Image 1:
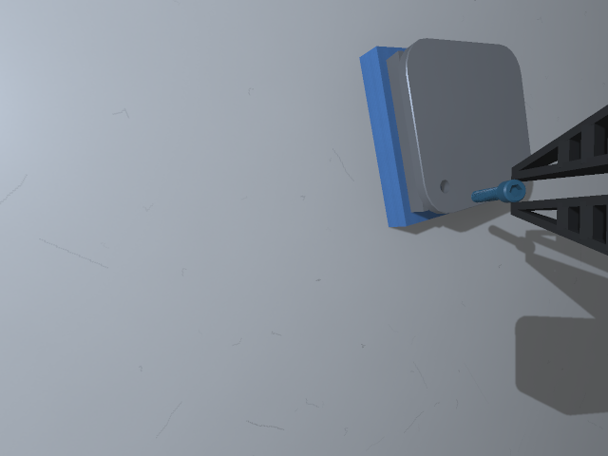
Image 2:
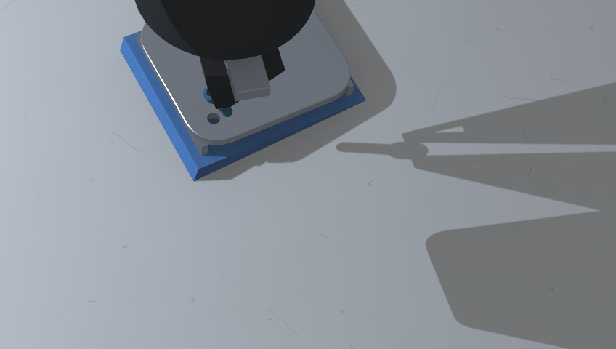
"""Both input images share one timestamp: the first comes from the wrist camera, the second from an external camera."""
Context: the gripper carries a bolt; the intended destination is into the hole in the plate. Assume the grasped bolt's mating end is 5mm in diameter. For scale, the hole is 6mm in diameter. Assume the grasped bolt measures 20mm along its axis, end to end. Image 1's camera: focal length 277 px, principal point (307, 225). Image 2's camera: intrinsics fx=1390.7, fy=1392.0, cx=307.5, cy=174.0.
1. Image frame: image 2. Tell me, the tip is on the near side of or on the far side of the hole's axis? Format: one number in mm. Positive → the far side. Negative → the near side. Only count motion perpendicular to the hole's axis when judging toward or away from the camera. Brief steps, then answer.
Image 2: tip at (227, 112), hole at (213, 118)
Image 1: tip at (476, 196), hole at (445, 186)
Let g be the gap along the axis, d the offset away from image 2's camera, and s the offset to the right in image 2
s ≈ 6.0 mm
In image 2 it looks 2.8 mm out along the axis: 0.54 g + 0.84 d - 0.01 s = 2.8
In image 1 it looks 11.0 mm out along the axis: 0.79 g + 0.27 d + 0.56 s = 11.0
Solving: g = 10.9 mm, d = -3.6 mm
=> -3.6
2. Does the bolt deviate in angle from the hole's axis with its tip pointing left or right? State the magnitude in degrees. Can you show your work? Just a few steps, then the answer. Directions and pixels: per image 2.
Tip at (227, 112)
10 mm back along its center line: (219, 102)
If it were straight, that would be at (228, 99)
The difference has a component of 8.7 px left
At about 2.32 px/mm, that's 8.7 / 2.32 = 3.8 mm
Its rear end leans asin(3.8 / 10) = 22° that way, so its tip points right
=> right, 22°
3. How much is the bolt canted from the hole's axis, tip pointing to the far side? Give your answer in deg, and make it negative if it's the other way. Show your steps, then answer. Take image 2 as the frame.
Tip at (227, 112)
10 mm back along its center line: (219, 102)
If it were straight, that would be at (228, 99)
The difference has a component of 2.1 px to the near side
At about 1.94 px/mm, that's 2.1 / 1.94 = 1.1 mm
Its rear end leans asin(1.1 / 10) = 6° that way, so its tip points to the far side
=> 6
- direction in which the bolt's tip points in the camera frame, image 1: [-0.04, 0.00, 1.00]
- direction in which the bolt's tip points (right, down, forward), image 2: [0.30, 0.39, 0.87]
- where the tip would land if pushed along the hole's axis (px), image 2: (226, 125)
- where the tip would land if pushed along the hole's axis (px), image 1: (452, 198)
